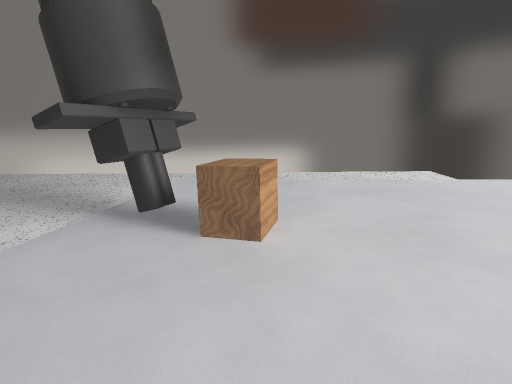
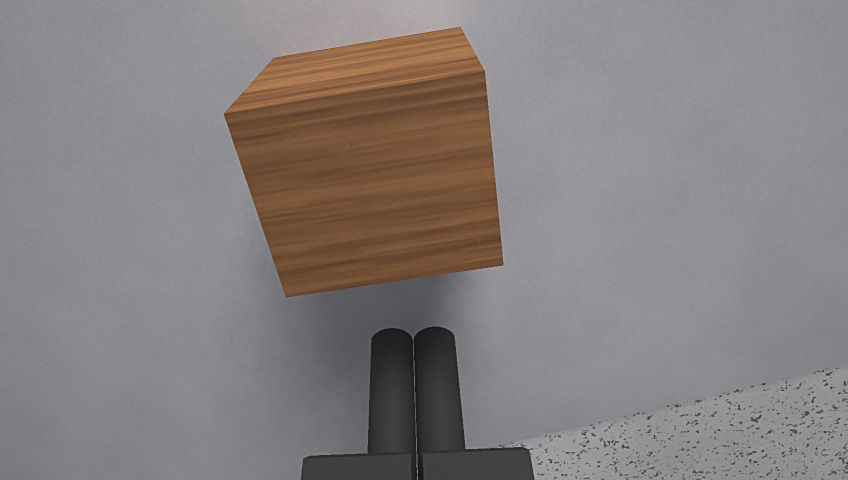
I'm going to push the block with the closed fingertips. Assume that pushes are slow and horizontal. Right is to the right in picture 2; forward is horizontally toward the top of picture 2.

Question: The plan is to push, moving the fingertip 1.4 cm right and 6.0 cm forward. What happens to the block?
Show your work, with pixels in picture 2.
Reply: The push goes from (413, 347) to (483, 98).
In picture 2, it goes mostly up.
The center of mass is at (379, 152). Projected to the push's height, it's at (380, 134).
The push's line passes right of the center of mass.
Pushing up, right of the center of mass, turns it counterclockwise.
Answer: It slides, and turns counterclockwise by about 50° (seen from above).

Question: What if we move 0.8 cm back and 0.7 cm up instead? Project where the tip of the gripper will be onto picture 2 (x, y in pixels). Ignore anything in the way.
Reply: (414, 393)

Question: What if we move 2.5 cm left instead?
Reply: (307, 349)
